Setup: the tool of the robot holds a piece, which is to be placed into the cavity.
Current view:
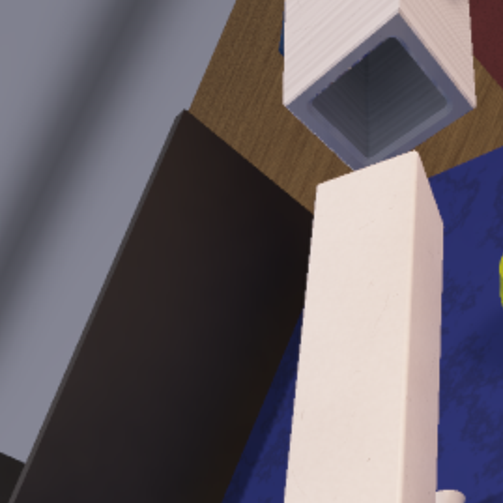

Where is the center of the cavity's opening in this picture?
(379, 107)
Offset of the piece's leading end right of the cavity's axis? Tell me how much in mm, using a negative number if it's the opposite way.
-0.1
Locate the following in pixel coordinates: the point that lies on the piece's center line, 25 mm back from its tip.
(374, 319)
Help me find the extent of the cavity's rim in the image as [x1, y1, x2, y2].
[309, 38, 449, 163]
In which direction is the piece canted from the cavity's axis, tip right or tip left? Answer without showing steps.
Right
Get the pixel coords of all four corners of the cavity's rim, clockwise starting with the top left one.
(309, 106), (393, 38), (449, 108), (368, 163)
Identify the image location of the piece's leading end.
(381, 205)
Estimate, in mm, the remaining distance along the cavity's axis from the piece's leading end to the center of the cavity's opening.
22.8 mm
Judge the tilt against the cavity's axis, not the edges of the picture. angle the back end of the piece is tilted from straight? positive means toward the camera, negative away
+5°
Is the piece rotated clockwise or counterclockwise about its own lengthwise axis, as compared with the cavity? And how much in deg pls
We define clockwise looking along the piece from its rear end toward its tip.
16 deg clockwise
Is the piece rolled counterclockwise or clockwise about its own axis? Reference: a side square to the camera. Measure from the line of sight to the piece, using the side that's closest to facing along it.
Counterclockwise
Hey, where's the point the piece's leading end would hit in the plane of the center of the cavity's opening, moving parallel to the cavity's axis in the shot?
(379, 106)
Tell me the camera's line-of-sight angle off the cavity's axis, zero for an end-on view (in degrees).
42
